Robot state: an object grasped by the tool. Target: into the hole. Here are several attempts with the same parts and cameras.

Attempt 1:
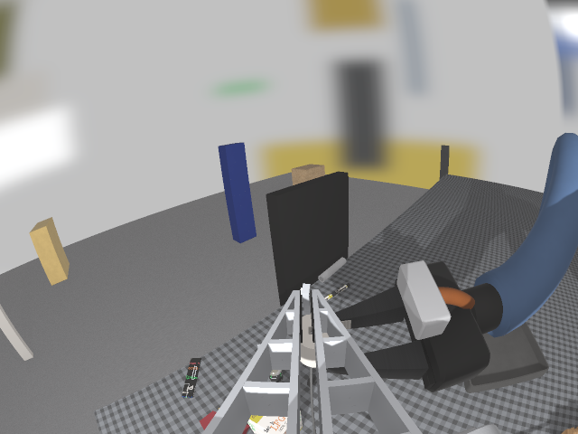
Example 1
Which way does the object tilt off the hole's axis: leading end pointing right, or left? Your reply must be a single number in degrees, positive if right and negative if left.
1.4
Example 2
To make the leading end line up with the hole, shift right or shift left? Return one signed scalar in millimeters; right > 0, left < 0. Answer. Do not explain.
2.7
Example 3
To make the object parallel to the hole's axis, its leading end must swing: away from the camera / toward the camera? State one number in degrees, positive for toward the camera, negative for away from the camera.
-0.1
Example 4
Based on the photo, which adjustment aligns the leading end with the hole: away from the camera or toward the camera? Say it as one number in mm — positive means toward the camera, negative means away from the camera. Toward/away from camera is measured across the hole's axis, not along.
3.2
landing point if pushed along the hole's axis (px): (308, 327)

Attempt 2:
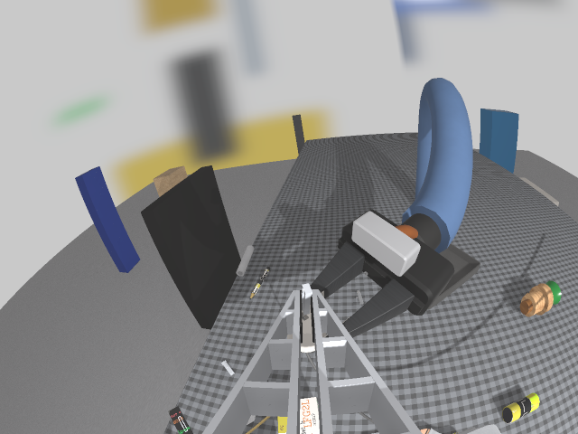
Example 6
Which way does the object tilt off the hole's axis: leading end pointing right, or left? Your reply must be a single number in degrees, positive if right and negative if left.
-0.7
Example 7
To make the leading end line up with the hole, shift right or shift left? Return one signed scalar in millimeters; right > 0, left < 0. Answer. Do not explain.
-1.0
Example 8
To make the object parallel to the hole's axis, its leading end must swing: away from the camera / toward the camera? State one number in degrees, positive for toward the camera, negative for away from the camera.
-3.8
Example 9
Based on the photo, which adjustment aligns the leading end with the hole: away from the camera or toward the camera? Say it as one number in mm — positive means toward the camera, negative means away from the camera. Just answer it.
-1.3
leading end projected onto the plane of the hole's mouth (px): (305, 317)

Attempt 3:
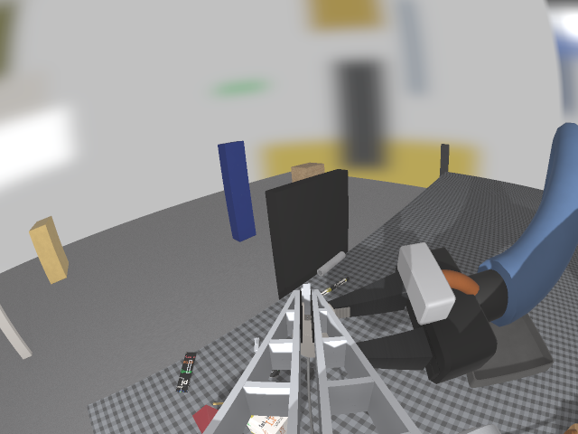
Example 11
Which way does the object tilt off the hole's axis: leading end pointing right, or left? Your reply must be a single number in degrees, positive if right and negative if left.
0.0
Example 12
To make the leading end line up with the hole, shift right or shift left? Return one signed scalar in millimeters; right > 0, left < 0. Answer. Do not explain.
0.0
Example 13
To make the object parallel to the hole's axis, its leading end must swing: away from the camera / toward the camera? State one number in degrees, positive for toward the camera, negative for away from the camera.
0.0
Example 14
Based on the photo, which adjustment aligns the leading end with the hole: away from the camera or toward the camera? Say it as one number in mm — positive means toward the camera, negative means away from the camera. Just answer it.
0.0
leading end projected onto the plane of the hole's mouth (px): (307, 316)

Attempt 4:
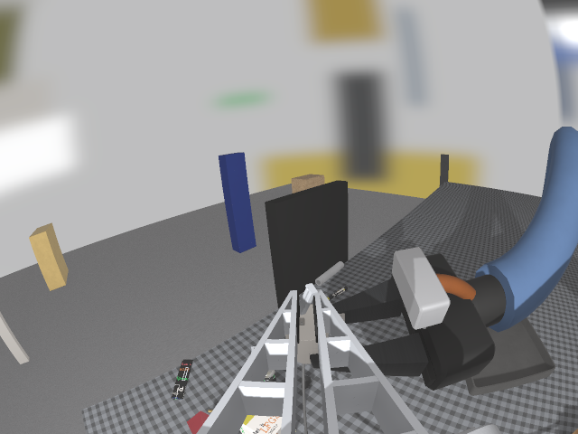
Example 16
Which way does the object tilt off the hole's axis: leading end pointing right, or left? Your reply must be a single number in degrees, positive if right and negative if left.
-17.6
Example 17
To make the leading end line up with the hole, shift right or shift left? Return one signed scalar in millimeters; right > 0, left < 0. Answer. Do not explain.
-0.3
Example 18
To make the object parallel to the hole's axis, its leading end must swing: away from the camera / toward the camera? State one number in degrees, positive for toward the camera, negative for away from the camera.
1.7
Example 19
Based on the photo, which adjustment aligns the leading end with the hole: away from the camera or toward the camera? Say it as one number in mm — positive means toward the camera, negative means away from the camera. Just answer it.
2.8
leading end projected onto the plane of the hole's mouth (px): (301, 318)

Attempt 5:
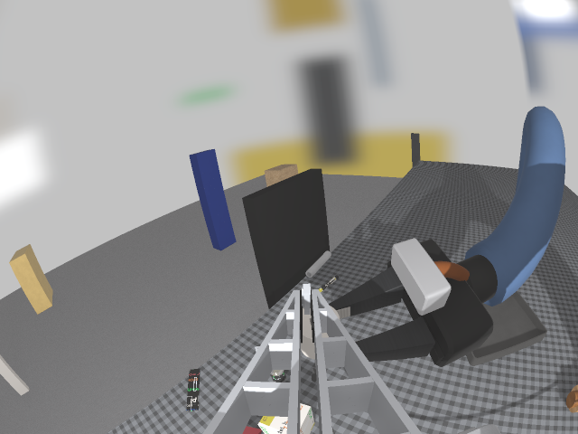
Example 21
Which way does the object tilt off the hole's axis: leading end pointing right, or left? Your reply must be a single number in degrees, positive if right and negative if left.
-2.7
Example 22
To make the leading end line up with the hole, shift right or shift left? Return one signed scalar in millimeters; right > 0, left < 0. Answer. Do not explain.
4.1
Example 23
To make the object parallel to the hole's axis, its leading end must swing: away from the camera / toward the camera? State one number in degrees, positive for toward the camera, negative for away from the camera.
-0.2
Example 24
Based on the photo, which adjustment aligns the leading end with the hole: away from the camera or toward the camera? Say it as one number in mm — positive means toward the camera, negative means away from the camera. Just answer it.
-0.5
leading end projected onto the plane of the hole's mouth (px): (308, 322)

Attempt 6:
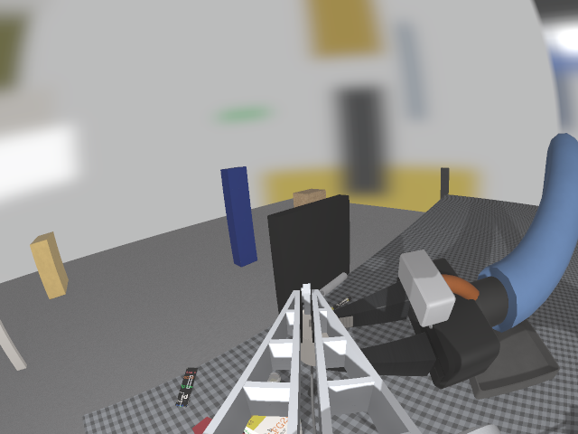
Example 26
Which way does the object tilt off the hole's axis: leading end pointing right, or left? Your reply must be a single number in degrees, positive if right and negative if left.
-0.1
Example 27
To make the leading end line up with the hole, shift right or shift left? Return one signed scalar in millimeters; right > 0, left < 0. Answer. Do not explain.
3.3
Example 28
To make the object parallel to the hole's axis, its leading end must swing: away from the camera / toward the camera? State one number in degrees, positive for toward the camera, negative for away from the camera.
6.3
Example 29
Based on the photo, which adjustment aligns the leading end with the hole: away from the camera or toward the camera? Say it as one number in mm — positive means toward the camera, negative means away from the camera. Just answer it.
0.6
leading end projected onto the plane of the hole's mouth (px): (307, 322)

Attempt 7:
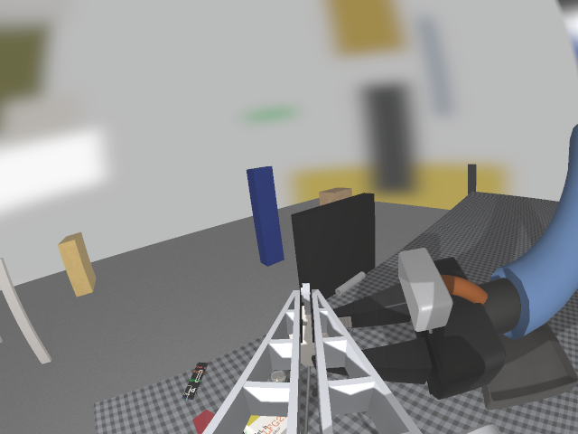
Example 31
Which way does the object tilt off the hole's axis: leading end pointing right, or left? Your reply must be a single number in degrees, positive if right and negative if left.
-1.6
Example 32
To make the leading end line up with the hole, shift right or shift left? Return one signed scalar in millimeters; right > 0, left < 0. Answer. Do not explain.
-3.9
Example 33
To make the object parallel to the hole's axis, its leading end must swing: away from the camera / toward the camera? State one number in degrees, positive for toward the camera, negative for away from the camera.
5.2
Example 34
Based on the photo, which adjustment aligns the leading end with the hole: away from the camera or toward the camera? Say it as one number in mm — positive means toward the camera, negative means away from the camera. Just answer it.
1.3
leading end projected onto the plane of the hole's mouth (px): (308, 319)

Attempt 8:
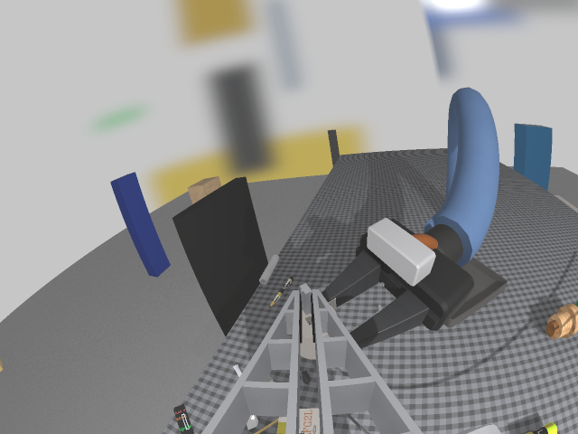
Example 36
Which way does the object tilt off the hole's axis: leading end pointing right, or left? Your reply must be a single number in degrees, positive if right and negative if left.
0.0
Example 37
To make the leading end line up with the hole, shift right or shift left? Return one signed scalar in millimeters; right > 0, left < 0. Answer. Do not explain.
2.3
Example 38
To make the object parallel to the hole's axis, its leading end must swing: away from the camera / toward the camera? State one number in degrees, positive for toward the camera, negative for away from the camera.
0.0
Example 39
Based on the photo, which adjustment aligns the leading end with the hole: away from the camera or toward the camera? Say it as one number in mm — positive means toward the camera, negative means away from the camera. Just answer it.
3.5
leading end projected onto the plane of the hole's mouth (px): (306, 316)
